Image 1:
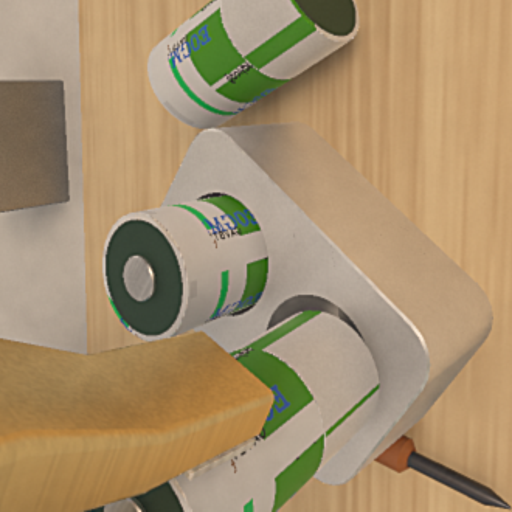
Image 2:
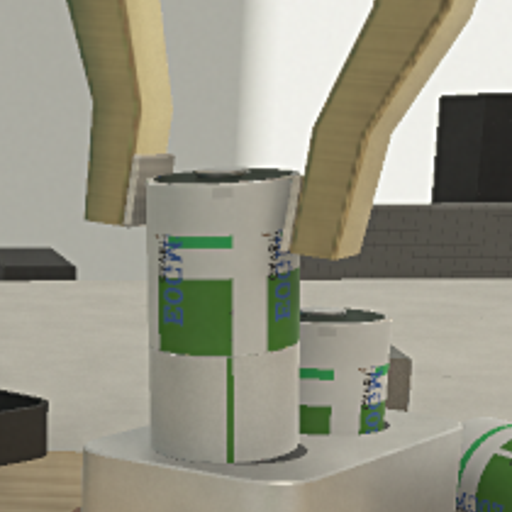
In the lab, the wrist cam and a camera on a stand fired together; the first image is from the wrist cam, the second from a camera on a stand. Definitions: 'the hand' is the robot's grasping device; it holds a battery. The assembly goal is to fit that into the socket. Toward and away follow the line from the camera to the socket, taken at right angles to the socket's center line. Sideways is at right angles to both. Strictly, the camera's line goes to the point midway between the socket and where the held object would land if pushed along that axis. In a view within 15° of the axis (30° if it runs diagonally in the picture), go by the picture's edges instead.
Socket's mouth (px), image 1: [315, 361]
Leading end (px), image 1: [324, 372]
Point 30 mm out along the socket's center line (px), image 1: [231, 408]
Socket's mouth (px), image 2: [227, 446]
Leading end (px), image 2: [223, 444]
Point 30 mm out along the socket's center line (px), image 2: [234, 318]
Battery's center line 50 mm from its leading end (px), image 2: [222, 226]
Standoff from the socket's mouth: 1.4 mm
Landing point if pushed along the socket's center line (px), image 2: [223, 450]
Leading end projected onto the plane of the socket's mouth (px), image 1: [327, 370]

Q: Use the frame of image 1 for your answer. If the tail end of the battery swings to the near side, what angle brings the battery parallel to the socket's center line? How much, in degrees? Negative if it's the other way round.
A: -0.8

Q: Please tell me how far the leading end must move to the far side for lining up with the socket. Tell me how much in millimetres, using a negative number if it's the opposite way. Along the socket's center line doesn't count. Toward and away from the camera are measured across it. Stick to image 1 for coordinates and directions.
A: 2.4

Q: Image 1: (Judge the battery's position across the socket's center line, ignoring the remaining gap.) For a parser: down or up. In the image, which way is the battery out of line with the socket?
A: down

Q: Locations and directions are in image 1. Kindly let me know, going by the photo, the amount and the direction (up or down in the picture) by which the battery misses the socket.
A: Down, 3.4 mm

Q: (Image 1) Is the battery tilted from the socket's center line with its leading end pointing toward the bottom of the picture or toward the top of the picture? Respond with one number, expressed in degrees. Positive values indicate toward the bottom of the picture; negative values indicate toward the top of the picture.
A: -4.6
